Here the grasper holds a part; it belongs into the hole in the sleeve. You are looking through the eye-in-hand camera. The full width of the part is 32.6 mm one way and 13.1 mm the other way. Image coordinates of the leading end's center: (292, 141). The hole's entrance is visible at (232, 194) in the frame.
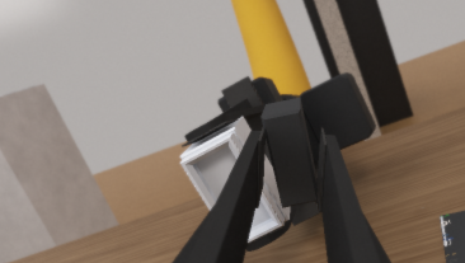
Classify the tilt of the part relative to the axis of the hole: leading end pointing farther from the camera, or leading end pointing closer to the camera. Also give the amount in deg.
1° closer
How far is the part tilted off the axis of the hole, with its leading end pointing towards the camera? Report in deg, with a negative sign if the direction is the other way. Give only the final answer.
1
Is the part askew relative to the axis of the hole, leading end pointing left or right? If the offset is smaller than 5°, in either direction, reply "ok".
ok
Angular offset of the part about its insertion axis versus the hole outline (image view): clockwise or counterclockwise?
clockwise
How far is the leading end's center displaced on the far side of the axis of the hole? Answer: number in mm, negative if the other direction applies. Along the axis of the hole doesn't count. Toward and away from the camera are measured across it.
-29.8
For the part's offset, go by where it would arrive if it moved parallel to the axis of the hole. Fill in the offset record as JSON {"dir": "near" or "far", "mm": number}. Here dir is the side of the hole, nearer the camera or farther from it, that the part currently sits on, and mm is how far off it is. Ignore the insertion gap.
{"dir": "near", "mm": 29.8}
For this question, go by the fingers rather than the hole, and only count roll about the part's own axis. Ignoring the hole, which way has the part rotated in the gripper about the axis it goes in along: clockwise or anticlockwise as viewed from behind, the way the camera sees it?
anticlockwise
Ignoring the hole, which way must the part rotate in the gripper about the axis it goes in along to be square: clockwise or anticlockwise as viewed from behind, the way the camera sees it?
clockwise
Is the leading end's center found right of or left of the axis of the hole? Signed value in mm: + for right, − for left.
15.7
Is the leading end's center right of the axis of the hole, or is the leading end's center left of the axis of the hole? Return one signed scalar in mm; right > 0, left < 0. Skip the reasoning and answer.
15.7
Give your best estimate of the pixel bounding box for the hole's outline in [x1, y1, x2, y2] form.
[191, 146, 272, 240]
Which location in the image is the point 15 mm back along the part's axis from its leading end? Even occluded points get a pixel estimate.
(291, 153)
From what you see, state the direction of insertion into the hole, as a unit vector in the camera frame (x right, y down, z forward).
[0.01, -0.22, 0.98]
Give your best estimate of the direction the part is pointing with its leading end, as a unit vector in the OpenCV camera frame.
[0.00, -0.25, 0.97]
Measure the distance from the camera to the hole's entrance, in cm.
18.1 cm
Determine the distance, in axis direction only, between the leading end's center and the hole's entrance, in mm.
4.0
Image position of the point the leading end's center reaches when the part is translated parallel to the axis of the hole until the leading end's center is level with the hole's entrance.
(292, 139)
